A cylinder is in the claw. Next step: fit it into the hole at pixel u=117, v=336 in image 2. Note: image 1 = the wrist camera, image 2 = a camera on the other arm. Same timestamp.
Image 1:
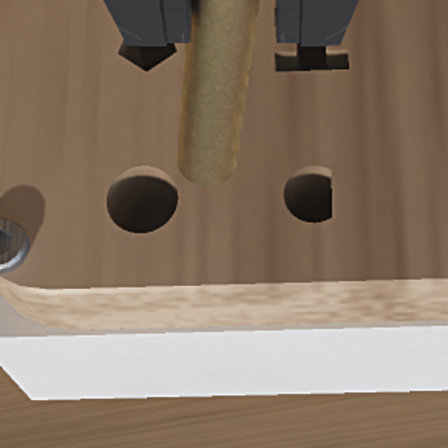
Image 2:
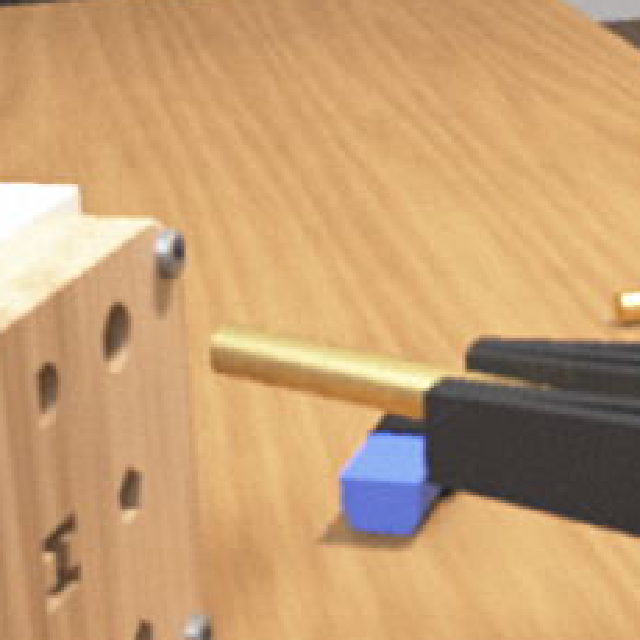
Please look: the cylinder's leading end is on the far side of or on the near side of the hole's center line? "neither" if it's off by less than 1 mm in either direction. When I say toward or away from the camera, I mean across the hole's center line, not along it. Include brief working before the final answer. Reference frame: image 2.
Image 2: tip at [223, 347], hole at [117, 336]
Image 1: tip at [206, 160], hole at [142, 199]
Let g be the gap along the axis, d the offset away from image 2's camera, and s the offset downward in image 2
s ≈ 0.5 mm
In image 2 it looks 11.7 mm out along the axis: 0.92 g + 0.4 d = 11.7
In image 1 it looks 7.5 mm across the axis (right is positive): -0.74 d + 0.68 s = 7.5
Solving: g = 16.9 mm, d = -9.7 mm
=> near side
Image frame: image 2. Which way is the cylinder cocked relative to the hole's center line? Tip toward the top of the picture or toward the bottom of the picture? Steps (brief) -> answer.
Tip at [223, 347]
20 mm back along its center line: [386, 382]
If it were straight, that would be at [397, 358]
The difference has a component of 25.0 px toward the bottom of the picture
At about 9.42 px/mm, that's 25.0 / 9.42 = 2.7 mm
Its back end leans asin(2.7 / 20) = 8° that way, so its tip points toward the top of the picture
=> up
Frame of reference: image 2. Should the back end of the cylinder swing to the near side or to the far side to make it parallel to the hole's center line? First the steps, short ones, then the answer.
If it were straight, the cylinder would be seen about 69° from end-on
It's seen about 62° from end-on
Its back end leans 69 - 62 = 7° to the near side, so its tip points to the far side
=> far side
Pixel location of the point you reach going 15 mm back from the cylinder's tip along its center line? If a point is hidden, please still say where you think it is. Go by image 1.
[214, 83]
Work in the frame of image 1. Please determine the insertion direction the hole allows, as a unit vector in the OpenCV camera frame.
[0.07, 0.43, 0.90]
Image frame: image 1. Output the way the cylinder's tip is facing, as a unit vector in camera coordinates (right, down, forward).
[-0.09, 0.50, 0.86]
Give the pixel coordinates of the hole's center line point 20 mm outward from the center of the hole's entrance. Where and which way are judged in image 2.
[277, 346]
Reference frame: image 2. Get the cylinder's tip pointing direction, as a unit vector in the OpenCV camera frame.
[-0.86, -0.16, 0.48]
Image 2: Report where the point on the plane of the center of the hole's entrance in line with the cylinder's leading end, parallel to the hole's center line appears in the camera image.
[82, 338]
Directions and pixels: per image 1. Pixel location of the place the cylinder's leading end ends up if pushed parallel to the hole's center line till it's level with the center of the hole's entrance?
[223, 220]
